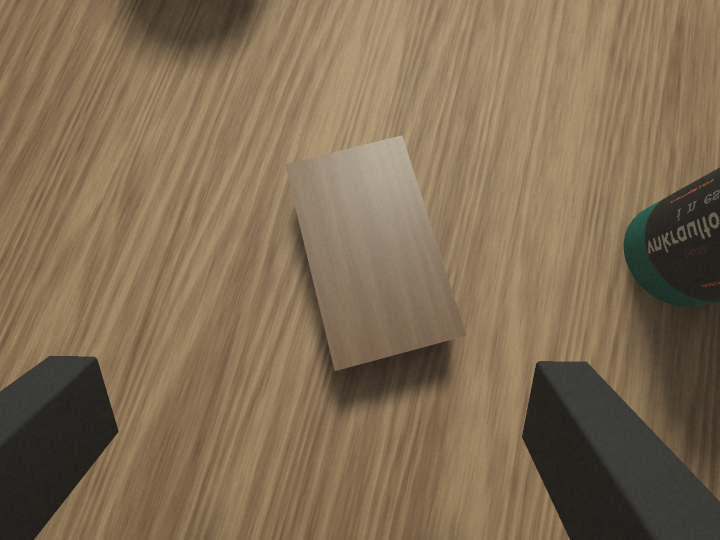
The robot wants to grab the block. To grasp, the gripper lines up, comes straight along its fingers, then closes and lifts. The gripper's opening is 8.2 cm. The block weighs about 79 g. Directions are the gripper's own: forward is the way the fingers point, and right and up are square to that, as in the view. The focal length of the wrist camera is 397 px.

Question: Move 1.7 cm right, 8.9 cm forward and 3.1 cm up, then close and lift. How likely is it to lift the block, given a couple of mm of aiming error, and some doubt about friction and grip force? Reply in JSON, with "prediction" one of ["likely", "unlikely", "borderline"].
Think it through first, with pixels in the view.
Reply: Open fingertips: [277, 171] and [497, 171]
Their height above the table: 4.6 cm
Way in: clear.
Between the pads: nothing. They close 1.5 cm short of it.
Answer: {"prediction": "unlikely"}
